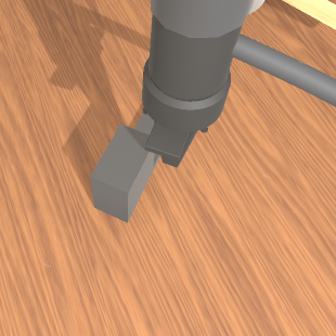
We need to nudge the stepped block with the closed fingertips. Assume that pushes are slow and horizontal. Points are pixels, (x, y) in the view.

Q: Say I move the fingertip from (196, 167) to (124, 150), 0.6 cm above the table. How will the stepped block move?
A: It slides, and turns counterclockwise by about 35° (seen from above).

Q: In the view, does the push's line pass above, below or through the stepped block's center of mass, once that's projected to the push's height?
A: Above it

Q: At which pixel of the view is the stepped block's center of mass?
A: (130, 165)

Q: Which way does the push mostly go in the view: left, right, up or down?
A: left
